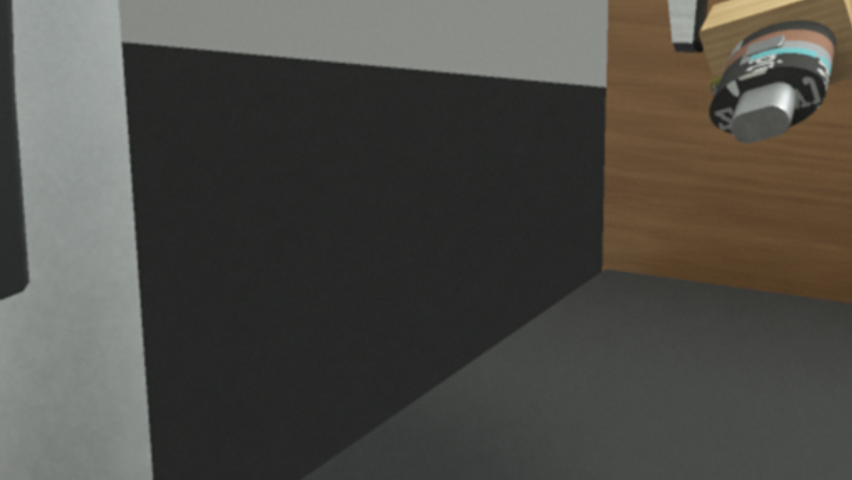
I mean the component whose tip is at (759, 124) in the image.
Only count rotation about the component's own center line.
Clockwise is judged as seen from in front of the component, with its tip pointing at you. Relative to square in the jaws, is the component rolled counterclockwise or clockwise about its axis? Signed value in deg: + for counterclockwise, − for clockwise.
20
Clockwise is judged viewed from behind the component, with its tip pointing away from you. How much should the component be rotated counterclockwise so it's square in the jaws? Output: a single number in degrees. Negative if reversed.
20
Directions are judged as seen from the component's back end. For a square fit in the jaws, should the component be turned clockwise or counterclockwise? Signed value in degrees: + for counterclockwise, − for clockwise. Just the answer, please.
20
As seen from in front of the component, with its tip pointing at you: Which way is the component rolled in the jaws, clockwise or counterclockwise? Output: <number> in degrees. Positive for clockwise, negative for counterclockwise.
-20
